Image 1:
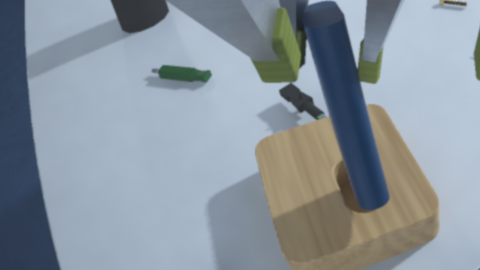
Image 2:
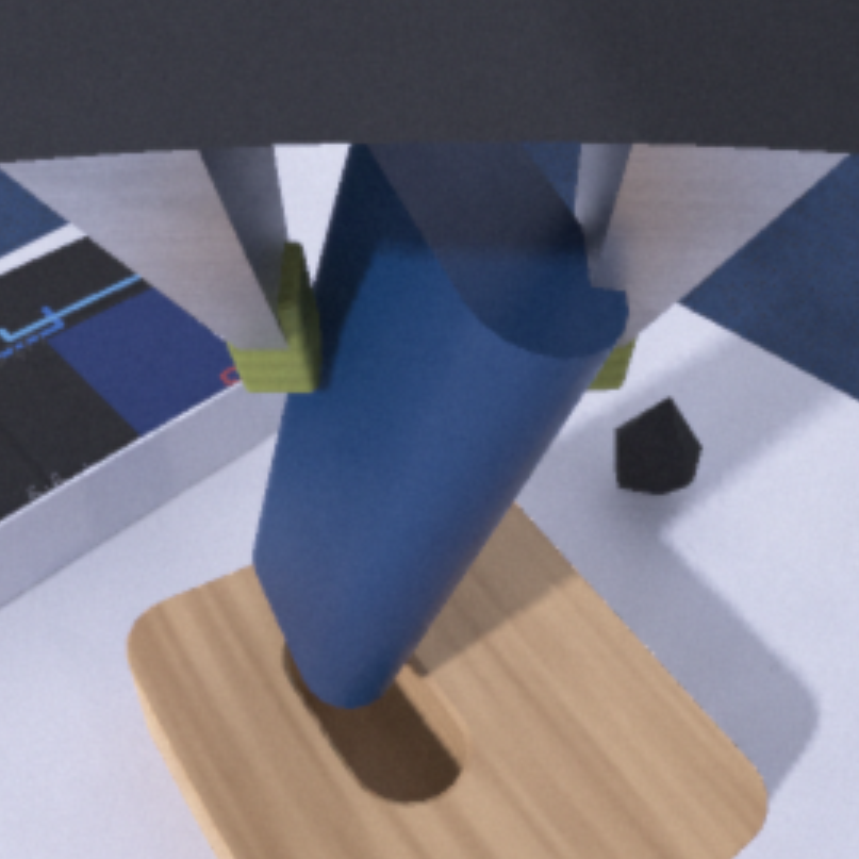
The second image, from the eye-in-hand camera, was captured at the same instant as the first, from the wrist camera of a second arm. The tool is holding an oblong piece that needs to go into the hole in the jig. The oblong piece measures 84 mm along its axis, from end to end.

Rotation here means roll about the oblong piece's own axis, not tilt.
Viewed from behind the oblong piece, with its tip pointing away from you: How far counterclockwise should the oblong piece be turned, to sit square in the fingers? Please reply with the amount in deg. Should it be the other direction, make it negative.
-28

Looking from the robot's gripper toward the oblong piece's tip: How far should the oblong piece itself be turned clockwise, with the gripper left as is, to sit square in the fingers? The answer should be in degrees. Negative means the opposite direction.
+28

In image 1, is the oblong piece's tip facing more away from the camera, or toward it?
Away

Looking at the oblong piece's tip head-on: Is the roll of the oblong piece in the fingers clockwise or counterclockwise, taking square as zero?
Clockwise
